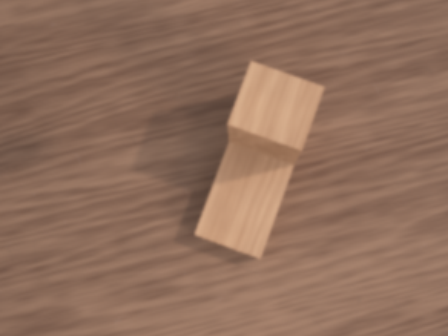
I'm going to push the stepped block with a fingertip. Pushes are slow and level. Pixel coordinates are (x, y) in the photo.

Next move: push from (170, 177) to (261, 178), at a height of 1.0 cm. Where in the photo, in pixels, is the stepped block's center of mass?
(265, 142)

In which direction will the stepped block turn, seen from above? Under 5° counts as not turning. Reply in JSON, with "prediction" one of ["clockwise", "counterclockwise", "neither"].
{"prediction": "counterclockwise"}
